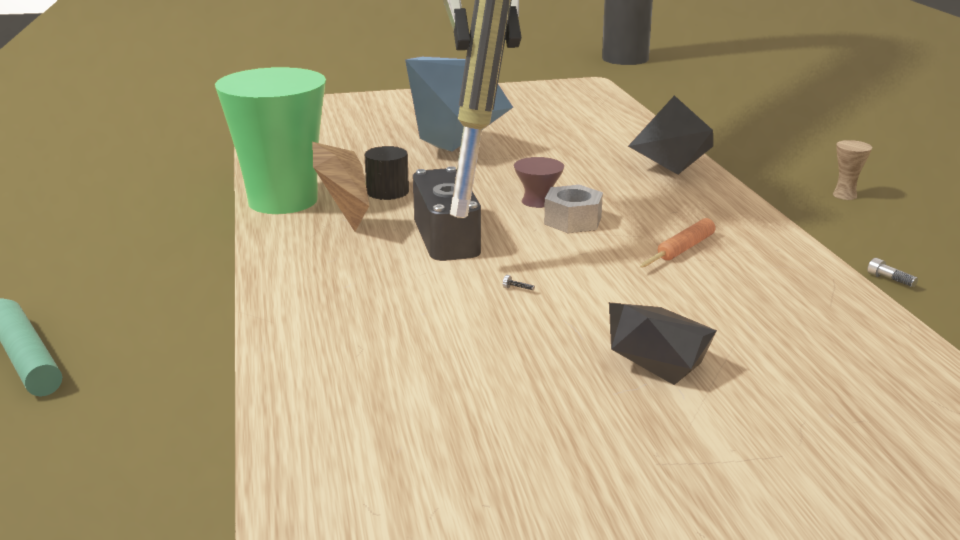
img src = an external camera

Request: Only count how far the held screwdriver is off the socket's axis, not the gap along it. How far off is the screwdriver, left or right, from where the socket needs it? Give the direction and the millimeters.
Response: 5.6 mm right
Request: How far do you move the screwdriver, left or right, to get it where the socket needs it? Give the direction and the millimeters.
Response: 5.6 mm left
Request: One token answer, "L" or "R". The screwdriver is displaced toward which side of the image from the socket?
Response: R
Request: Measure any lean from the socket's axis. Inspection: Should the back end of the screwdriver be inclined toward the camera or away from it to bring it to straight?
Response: The back end should be inclined 10° toward the camera.
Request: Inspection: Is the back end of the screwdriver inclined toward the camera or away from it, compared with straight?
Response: The back end is inclined 10° away from the camera.
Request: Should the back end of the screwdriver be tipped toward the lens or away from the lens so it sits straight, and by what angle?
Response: Toward the lens, 10°
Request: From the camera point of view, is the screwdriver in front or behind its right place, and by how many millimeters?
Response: In front, 44.6 mm
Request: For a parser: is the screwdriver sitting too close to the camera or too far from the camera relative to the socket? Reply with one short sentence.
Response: It is too close to the camera.
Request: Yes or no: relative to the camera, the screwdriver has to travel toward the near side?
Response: No
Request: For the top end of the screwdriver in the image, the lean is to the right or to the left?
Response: right
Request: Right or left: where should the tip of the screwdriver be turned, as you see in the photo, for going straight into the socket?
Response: right
